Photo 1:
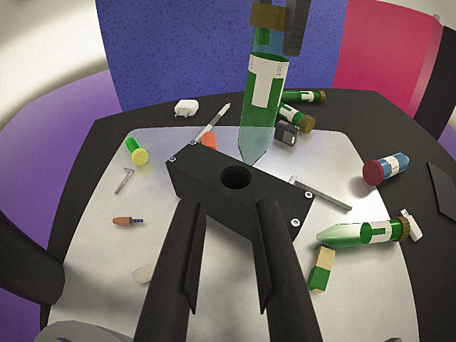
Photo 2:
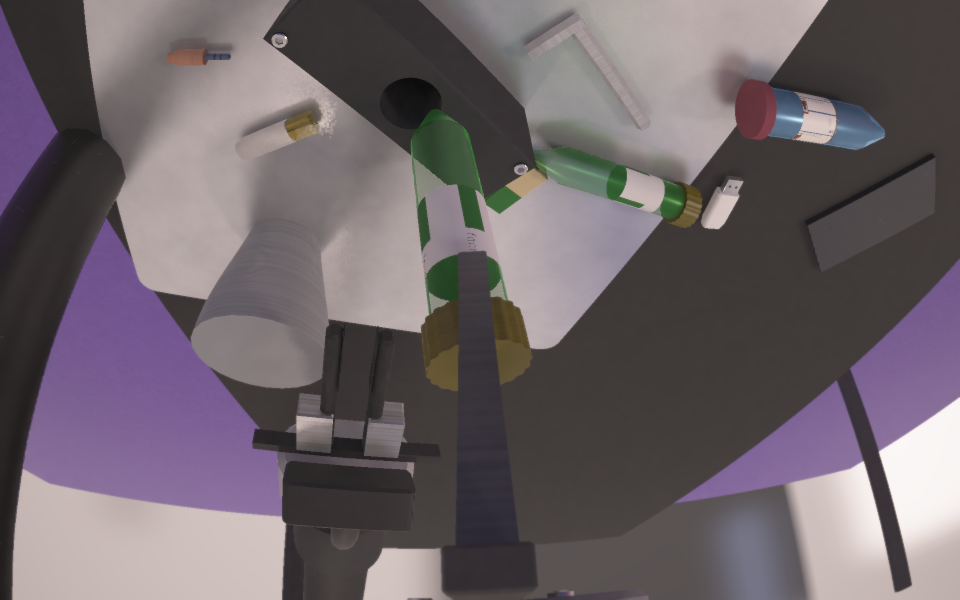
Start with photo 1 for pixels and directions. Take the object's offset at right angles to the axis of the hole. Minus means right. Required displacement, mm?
9.4 mm
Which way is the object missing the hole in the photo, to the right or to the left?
It's missing it to the right.
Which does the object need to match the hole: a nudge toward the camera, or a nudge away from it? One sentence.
It needs a nudge toward the camera.
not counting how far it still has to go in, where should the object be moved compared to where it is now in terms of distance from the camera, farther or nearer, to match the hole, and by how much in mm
nearer, 4.0 mm
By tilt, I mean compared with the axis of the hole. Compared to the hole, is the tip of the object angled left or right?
Left.
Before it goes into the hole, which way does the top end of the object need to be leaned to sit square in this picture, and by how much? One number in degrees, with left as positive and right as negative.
6°
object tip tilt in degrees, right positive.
-6
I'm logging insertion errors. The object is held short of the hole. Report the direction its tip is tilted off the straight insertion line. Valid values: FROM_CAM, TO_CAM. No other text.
TO_CAM
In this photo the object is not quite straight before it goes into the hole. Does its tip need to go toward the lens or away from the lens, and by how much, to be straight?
Away from the lens, 2°
